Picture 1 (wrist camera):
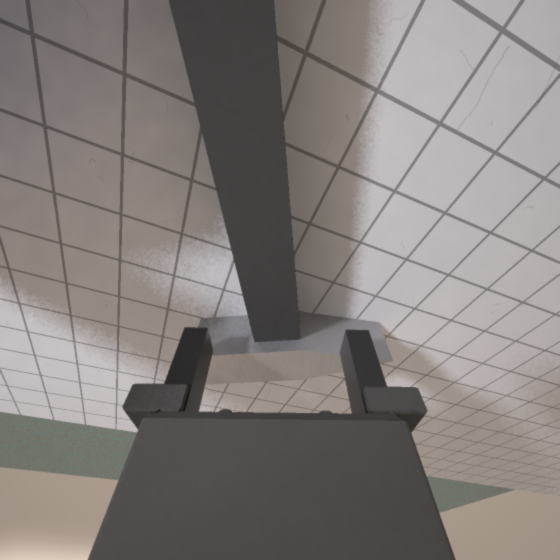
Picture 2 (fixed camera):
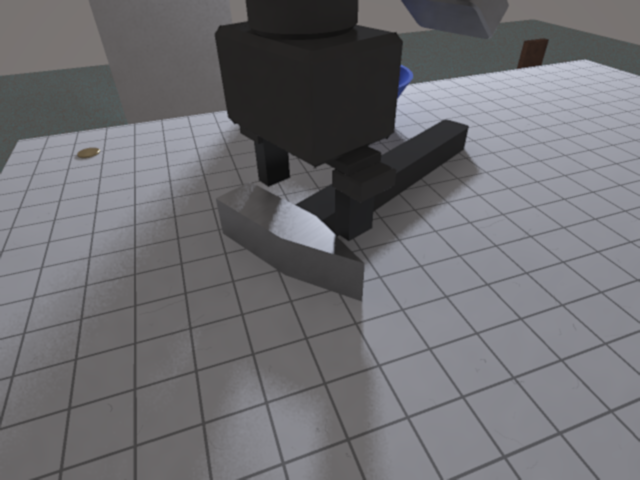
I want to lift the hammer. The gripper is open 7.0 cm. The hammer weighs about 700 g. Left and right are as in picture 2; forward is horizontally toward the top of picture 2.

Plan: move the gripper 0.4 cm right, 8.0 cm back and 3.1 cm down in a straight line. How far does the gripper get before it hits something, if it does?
About 0.4 cm
